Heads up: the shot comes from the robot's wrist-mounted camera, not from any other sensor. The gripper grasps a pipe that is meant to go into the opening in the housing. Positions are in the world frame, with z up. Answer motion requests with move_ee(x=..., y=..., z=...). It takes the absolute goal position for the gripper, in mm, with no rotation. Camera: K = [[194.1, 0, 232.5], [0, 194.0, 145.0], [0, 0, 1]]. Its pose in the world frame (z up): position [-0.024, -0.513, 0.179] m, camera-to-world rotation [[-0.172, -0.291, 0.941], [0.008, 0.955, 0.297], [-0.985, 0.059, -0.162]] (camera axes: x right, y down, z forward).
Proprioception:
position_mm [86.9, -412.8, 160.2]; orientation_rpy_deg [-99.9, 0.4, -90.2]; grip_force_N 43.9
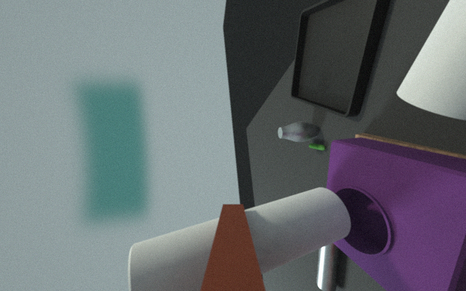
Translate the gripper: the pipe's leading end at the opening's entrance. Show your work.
Now at [86.9, -412.8, 160.2]
Move by [-15.0, -3.0, -11.2]
x: 86.9 - 15.0 = 71.9
y: -412.8 - 3.0 = -415.8
z: 160.2 - 11.2 = 149.0
So: move_ee(x=71.9, y=-415.8, z=149.0)
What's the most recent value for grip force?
43.9 N
